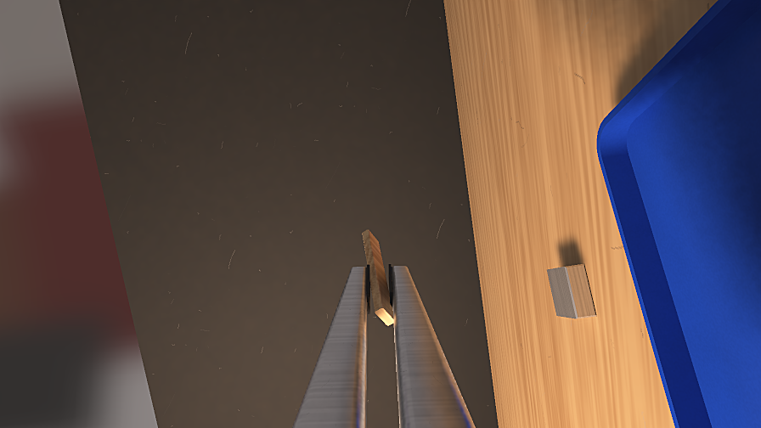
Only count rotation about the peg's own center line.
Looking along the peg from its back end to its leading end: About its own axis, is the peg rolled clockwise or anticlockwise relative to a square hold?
anticlockwise
